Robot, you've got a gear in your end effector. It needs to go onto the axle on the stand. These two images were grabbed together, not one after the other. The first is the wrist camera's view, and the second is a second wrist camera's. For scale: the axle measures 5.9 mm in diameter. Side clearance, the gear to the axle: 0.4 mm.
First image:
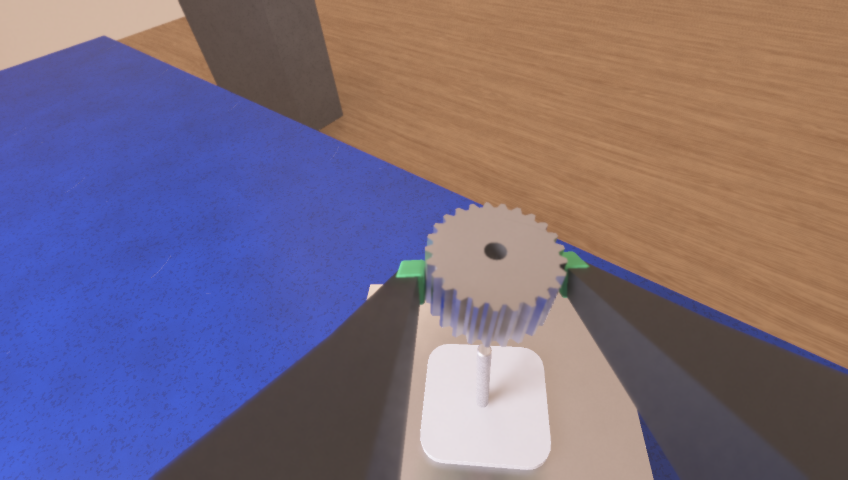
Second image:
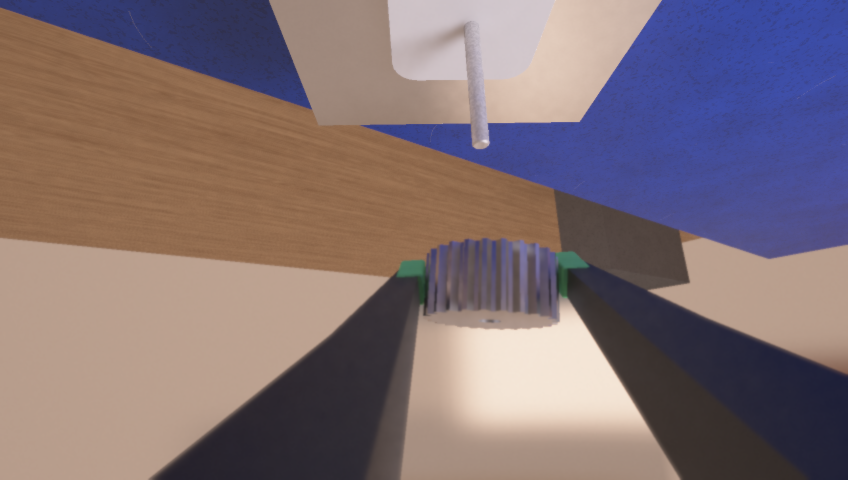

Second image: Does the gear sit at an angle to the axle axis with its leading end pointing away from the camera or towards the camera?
away
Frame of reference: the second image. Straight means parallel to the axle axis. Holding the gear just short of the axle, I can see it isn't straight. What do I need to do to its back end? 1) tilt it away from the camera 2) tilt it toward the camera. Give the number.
1
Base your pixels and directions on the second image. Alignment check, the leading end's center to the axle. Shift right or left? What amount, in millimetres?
0 mm
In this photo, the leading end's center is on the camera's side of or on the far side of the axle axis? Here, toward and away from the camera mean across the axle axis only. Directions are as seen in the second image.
camera's side
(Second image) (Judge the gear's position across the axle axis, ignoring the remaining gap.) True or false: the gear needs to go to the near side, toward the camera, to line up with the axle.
False
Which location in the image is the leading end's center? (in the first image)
(487, 290)
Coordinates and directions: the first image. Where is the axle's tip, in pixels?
(484, 349)
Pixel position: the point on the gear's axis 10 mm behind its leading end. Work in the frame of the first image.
(491, 271)
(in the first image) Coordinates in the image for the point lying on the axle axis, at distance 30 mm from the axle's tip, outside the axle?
(486, 305)
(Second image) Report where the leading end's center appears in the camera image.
(490, 259)
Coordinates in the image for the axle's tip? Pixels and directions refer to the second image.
(480, 145)
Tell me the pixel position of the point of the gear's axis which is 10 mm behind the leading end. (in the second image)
(490, 290)
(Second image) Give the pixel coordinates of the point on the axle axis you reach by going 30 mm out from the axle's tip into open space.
(487, 227)
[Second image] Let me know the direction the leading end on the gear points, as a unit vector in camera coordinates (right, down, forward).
[0.06, -0.95, 0.30]
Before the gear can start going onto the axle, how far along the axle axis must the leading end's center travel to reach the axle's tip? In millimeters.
41 mm
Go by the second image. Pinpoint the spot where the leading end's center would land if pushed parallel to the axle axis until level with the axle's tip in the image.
(481, 143)
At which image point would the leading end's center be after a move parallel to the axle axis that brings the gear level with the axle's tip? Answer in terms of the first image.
(484, 353)
